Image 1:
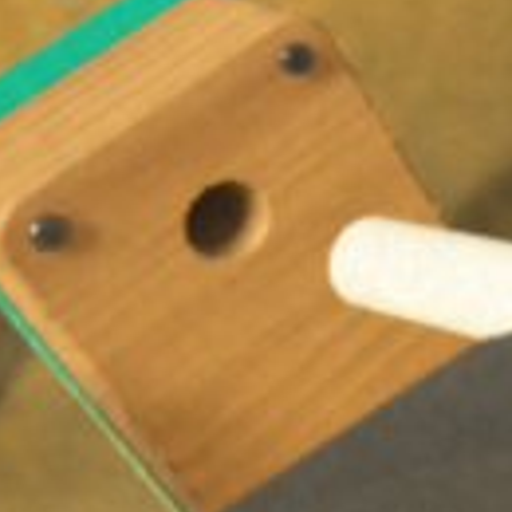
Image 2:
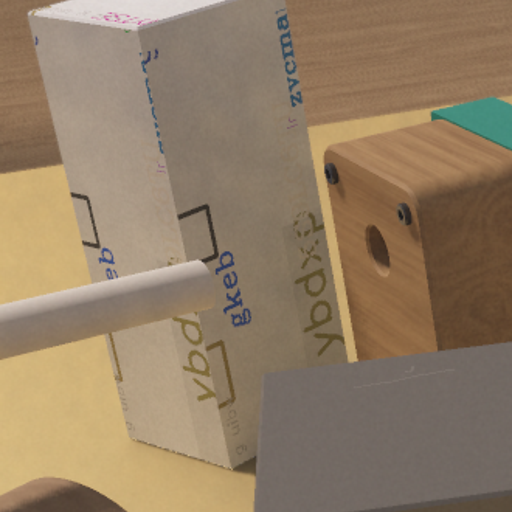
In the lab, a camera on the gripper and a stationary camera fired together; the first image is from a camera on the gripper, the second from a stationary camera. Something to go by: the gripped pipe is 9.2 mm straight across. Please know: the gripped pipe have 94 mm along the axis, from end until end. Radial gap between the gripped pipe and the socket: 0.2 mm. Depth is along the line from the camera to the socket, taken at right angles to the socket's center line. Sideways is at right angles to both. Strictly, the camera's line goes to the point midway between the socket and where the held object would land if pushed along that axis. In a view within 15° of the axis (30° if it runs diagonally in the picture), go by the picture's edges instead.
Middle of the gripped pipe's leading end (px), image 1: (371, 261)
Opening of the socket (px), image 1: (227, 220)
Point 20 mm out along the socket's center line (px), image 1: (300, 260)
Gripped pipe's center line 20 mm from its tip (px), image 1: (482, 287)
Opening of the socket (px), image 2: (377, 250)
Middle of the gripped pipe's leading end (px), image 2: (203, 284)
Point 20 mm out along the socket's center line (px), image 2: (282, 275)
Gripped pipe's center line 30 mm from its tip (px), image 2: (47, 321)
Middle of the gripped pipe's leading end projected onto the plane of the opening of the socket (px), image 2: (380, 238)
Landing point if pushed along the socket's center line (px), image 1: (229, 187)

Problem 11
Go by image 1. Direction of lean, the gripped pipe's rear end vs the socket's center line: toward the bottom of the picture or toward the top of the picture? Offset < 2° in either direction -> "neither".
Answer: Up

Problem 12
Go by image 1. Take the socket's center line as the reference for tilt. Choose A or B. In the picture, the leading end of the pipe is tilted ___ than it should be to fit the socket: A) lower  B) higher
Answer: A

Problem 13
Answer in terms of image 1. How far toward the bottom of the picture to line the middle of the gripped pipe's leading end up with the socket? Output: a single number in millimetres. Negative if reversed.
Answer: 3.4

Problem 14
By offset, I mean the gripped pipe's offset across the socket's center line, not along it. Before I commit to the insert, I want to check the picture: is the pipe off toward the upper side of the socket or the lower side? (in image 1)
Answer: It's off toward the upper side in the picture.

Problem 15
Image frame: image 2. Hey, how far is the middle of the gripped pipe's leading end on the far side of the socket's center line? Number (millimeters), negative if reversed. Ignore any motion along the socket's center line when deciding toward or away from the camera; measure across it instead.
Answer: -3.3

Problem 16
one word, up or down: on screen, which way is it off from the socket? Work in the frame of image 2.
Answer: up

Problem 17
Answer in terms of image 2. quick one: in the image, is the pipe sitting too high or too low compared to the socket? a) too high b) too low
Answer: a
